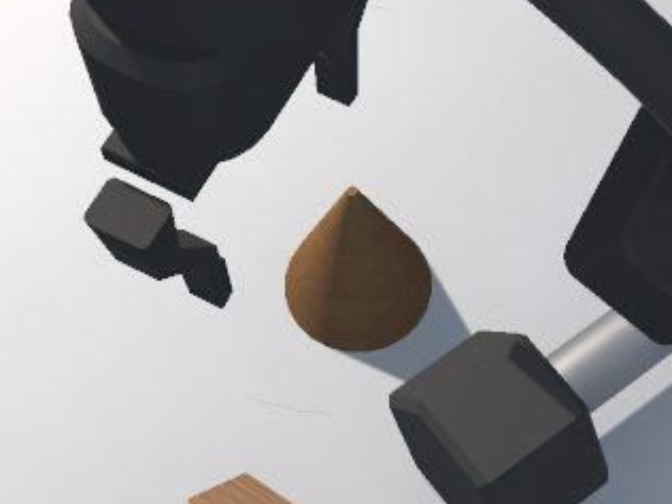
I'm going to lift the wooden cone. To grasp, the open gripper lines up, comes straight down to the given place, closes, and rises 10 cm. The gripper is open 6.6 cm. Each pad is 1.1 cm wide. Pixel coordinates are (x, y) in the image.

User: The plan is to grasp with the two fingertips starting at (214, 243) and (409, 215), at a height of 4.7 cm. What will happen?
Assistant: It's held firmly, and lifts cleanly.
